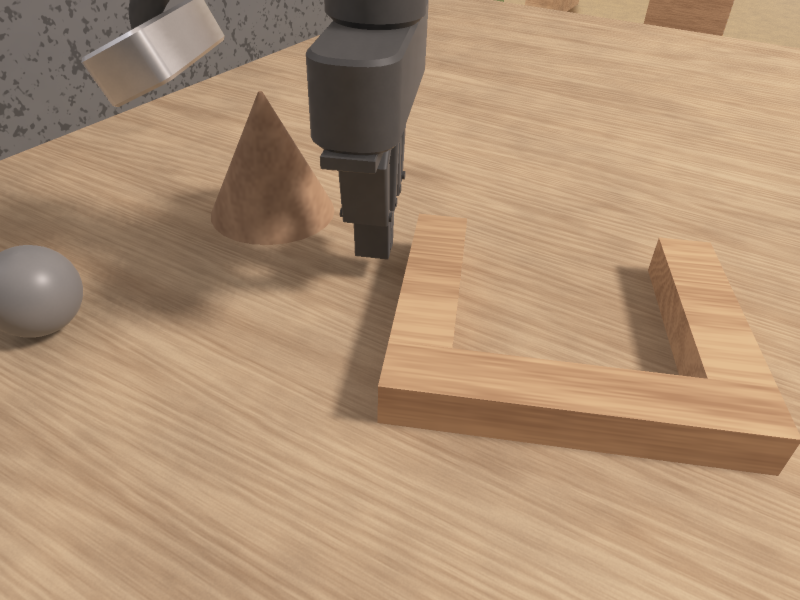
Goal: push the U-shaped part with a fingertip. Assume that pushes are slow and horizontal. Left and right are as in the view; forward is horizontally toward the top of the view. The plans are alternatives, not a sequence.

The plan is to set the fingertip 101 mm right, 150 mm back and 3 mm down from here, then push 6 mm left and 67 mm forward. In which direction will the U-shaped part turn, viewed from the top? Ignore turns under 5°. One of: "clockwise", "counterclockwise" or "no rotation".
no rotation

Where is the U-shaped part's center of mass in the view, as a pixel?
[568, 341]

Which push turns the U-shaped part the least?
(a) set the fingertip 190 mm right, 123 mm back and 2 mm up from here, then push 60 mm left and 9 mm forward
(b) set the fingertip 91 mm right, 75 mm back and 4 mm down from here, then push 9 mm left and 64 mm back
(b)

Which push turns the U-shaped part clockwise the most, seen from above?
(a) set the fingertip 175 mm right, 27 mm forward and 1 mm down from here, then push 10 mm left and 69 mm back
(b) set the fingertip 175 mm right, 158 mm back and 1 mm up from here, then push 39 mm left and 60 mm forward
(a)
